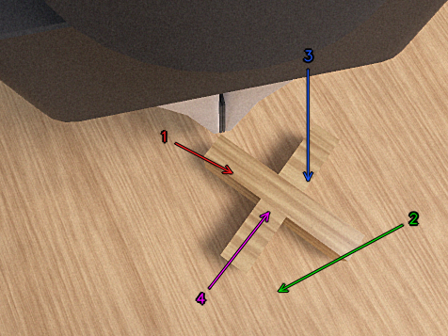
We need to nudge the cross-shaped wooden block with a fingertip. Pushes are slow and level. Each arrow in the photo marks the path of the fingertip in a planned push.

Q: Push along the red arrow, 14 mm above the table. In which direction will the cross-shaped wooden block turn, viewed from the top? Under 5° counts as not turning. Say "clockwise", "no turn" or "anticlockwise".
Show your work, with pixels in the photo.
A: The push goes from (175, 143) to (231, 172).
In the photo, it goes mostly right.
The center of mass is at (278, 198).
The push's line passes through the center of mass.
Pushing right, through the center of mass, slides it with almost no turn.
Answer: no turn
